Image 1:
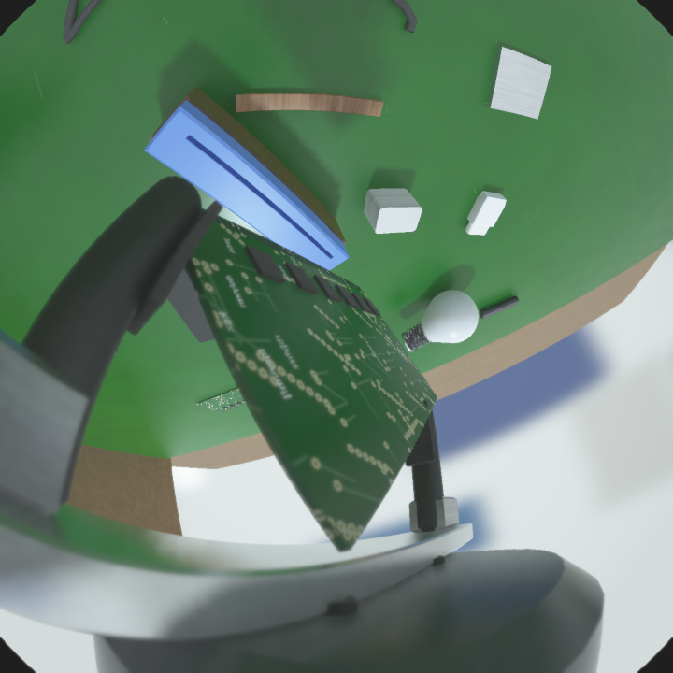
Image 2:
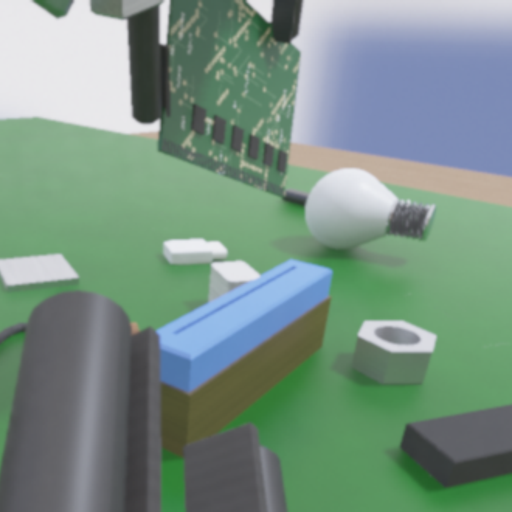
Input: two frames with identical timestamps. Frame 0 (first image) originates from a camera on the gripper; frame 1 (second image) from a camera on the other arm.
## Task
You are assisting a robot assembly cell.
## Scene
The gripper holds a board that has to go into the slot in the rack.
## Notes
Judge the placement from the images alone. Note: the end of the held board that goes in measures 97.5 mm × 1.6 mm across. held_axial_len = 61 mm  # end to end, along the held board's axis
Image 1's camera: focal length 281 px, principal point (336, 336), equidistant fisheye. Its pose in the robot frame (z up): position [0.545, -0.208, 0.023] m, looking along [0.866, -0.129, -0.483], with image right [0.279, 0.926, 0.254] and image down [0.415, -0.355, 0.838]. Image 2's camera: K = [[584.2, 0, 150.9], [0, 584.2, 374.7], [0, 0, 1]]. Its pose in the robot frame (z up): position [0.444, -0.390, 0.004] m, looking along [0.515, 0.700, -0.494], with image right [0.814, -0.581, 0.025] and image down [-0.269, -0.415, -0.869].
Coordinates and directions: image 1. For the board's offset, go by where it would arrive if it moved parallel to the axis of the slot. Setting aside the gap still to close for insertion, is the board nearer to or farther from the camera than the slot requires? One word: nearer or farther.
nearer
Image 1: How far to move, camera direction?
6.7 mm away from the camera.
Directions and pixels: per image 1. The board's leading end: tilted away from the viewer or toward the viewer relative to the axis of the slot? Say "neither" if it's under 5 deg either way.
toward
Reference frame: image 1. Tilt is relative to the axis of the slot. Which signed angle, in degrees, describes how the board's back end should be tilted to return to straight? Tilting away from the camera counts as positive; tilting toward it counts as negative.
-11°
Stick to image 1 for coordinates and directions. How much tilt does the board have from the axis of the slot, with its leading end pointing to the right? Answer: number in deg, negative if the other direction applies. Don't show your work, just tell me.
-17
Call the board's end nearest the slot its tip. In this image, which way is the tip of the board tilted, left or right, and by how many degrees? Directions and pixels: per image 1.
Left, 17 degrees
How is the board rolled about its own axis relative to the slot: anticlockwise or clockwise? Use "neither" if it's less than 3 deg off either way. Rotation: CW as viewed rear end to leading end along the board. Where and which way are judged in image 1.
neither
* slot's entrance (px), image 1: (272, 205)
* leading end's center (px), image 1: (303, 259)
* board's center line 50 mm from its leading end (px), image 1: (397, 397)
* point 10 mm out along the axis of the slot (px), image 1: (274, 217)
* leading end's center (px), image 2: (231, 178)
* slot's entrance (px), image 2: (243, 295)
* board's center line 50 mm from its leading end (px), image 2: (246, 37)
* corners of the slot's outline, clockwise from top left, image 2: (175, 330), (291, 266), (295, 267), (179, 332)
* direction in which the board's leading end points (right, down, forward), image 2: [-0.08, 0.98, 0.17]
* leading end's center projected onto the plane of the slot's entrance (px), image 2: (221, 291)
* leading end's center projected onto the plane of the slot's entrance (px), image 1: (284, 189)
